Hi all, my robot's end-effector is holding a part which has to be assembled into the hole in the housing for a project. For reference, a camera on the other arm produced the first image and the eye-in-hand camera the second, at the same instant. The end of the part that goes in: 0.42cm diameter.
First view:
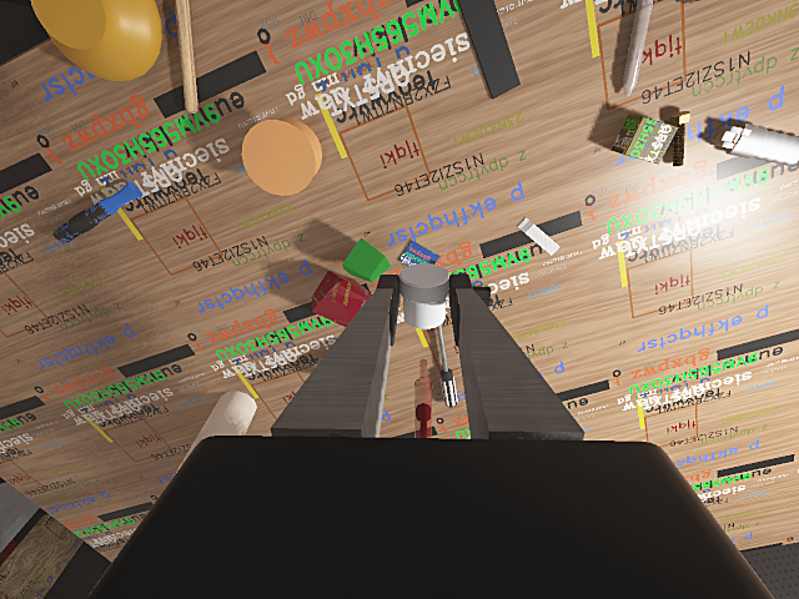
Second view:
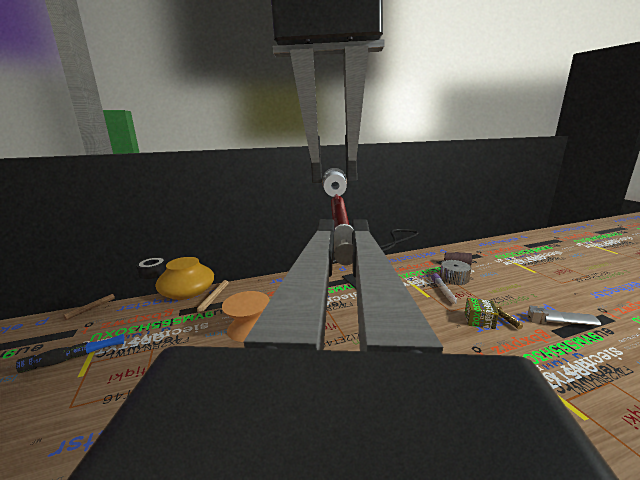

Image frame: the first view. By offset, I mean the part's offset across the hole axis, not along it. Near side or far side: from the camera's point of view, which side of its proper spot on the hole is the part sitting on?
Far side
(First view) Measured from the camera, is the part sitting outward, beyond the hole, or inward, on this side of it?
Outward
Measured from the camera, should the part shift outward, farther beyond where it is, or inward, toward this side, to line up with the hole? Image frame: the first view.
Inward
